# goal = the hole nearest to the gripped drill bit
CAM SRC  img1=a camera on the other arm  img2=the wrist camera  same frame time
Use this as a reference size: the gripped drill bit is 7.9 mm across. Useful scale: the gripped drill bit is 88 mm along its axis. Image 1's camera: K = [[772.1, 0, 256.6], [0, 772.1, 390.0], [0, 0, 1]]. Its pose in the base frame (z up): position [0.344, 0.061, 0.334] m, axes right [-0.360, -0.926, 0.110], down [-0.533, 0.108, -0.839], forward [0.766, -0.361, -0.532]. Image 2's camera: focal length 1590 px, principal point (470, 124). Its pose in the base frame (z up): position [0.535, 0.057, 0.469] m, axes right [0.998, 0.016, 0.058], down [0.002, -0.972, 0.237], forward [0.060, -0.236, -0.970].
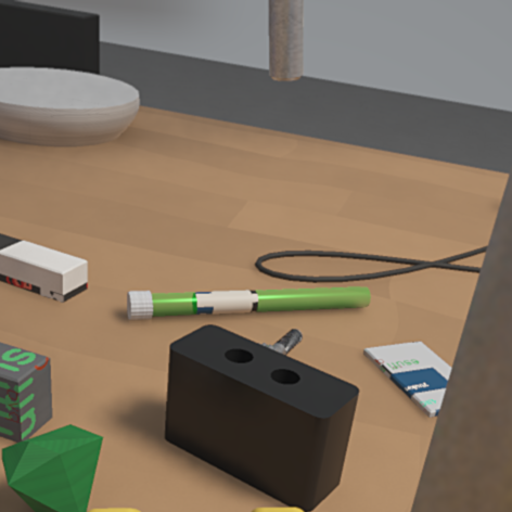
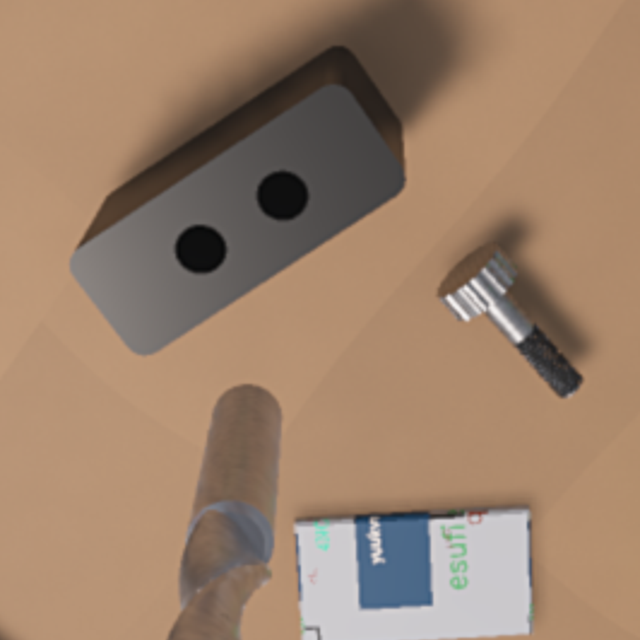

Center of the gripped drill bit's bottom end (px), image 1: (286, 78)
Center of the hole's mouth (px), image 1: (239, 355)
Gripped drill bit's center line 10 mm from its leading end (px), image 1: (286, 31)
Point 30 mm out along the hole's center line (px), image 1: (250, 258)
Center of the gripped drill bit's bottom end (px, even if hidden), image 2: (247, 416)
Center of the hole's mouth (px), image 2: (282, 195)
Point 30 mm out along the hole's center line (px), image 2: (270, 255)
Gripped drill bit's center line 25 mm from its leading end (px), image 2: (237, 491)
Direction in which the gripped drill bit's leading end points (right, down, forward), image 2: [-0.10, -0.11, 0.99]
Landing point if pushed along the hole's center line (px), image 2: (284, 220)
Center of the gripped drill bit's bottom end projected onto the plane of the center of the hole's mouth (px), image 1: (252, 354)

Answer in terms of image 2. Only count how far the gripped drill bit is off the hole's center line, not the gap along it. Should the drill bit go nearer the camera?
Yes

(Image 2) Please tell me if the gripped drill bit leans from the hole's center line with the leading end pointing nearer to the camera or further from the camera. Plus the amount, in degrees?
7° further

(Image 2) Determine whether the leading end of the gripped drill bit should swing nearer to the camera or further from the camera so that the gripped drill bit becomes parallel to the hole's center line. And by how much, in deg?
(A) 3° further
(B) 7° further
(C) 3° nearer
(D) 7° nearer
D

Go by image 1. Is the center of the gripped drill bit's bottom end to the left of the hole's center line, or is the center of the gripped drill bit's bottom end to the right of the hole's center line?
Right

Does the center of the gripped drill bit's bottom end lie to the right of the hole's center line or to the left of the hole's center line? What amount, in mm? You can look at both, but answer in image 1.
3.6 mm right
